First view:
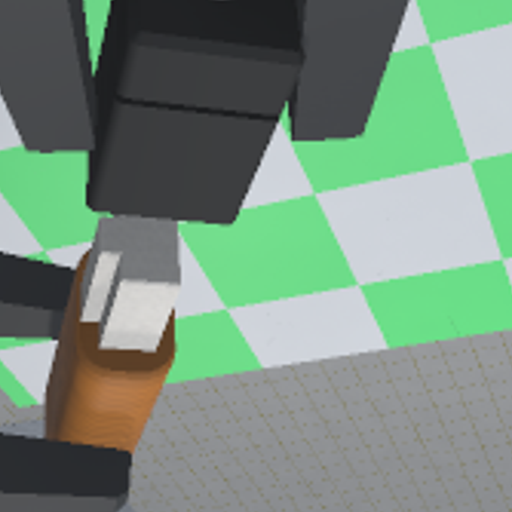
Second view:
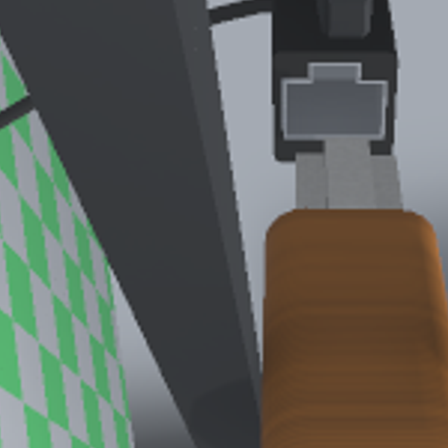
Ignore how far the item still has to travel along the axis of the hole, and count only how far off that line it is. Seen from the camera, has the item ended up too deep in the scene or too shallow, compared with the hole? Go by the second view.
Too deep
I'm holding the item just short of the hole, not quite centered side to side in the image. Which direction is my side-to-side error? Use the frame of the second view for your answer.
Rightward.
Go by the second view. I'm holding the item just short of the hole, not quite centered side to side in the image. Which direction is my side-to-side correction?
Leftward.
